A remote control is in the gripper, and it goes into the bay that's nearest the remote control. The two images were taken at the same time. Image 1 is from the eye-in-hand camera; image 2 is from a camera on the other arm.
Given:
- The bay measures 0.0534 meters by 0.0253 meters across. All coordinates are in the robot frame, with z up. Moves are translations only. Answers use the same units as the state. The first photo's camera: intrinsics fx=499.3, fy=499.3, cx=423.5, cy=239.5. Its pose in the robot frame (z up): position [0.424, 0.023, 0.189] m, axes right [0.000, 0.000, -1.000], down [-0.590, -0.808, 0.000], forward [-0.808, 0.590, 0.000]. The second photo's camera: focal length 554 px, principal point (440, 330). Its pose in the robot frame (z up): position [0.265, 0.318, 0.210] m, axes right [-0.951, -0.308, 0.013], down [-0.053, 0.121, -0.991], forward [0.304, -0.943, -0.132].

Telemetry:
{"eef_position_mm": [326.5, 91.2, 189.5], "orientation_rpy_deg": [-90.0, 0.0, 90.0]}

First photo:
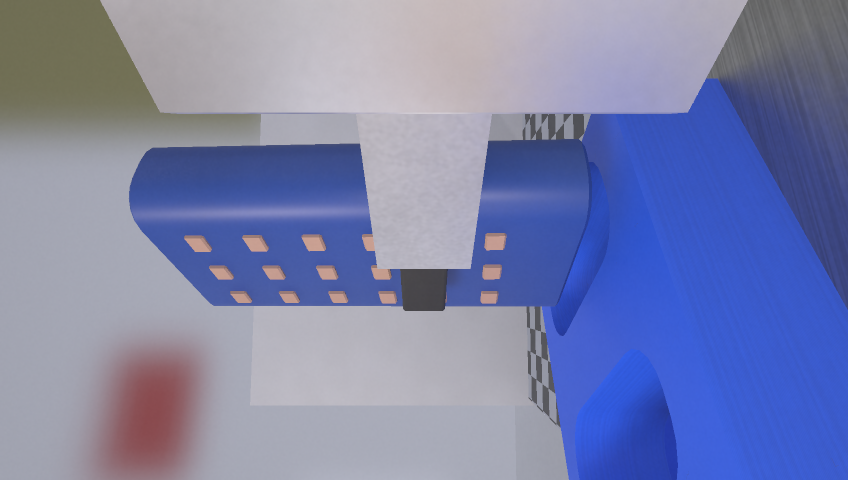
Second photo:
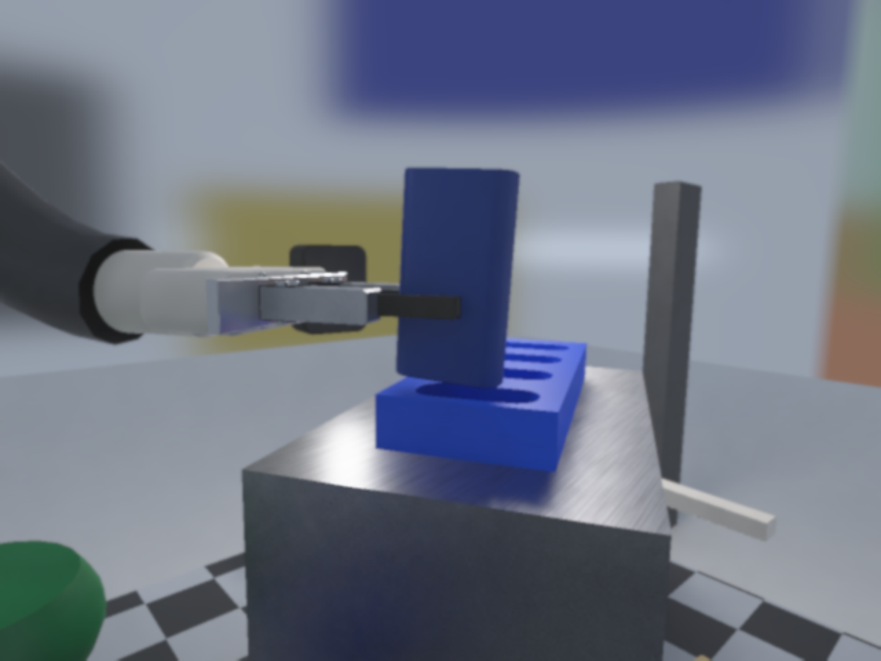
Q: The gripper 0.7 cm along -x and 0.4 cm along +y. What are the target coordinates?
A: [319.5, 95.2, 189.5]
